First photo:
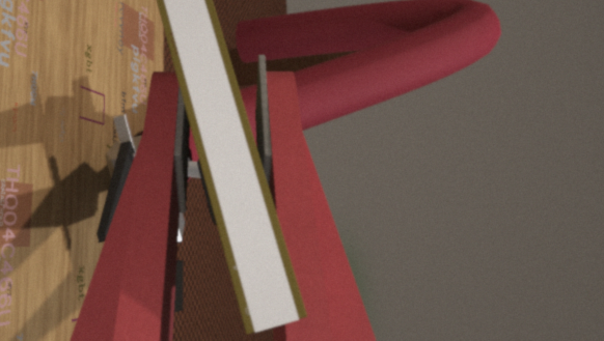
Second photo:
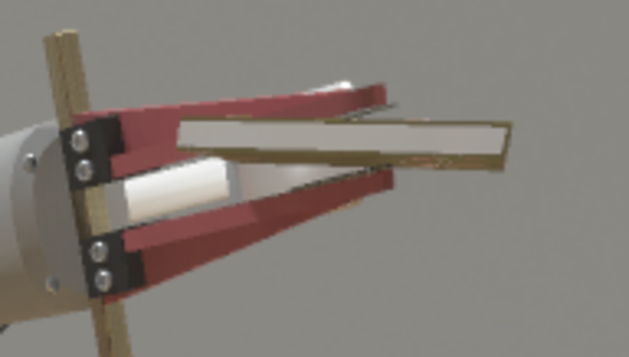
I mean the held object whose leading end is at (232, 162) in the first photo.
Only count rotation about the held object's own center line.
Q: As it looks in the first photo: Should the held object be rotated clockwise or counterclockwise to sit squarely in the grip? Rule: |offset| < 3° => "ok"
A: Clockwise
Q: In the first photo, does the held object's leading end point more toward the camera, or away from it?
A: Away
